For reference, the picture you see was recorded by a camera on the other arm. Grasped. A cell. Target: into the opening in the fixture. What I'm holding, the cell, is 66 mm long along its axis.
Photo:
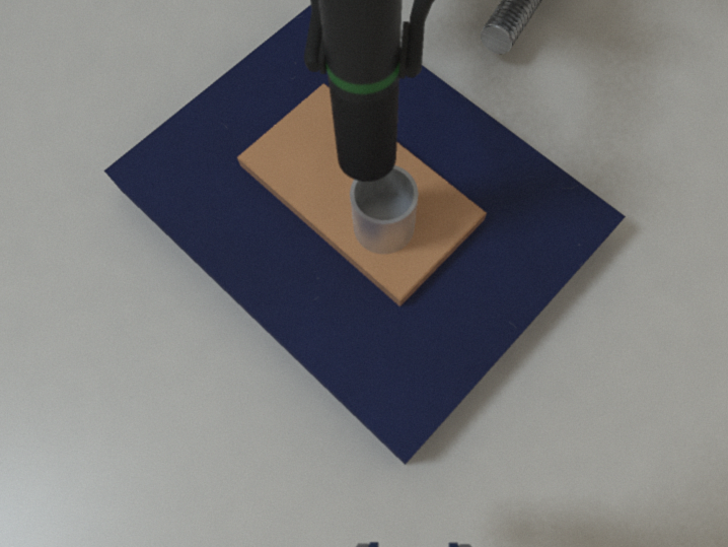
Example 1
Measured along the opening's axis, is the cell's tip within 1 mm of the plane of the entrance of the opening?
no

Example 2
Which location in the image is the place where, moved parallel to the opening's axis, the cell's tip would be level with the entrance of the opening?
(368, 186)

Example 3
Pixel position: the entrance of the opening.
(384, 193)

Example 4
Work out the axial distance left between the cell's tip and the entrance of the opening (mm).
17.8 mm

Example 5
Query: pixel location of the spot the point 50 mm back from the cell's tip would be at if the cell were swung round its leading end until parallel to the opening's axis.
(360, 36)

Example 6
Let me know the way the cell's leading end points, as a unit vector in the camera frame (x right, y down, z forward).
[0.00, 0.39, 0.92]

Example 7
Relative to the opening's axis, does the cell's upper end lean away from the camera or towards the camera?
away

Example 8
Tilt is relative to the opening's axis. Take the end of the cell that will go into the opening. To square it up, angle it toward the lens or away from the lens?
Away from the lens

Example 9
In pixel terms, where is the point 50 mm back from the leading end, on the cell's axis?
(361, 25)

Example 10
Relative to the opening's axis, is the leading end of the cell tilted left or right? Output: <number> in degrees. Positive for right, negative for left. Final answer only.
0

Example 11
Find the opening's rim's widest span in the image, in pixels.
60 px

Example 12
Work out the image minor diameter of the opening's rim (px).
53 px

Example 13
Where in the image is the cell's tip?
(367, 157)
